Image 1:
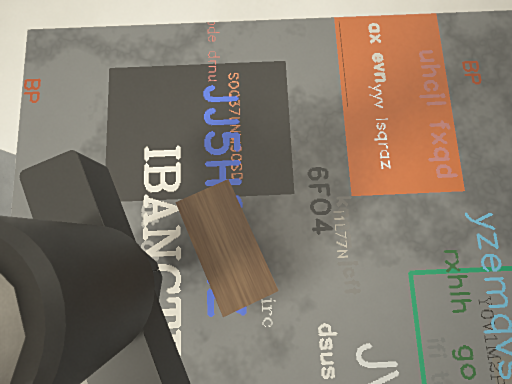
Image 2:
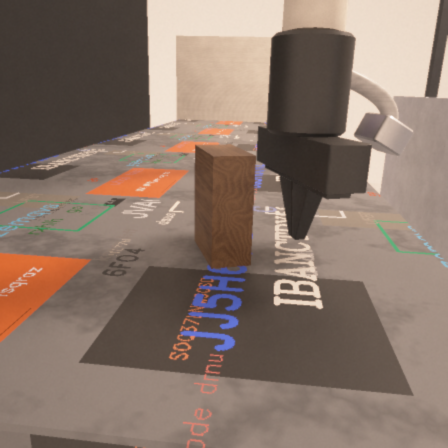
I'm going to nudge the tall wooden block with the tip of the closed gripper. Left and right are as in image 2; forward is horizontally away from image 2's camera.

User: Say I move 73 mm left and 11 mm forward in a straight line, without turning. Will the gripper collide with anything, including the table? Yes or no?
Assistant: Yes
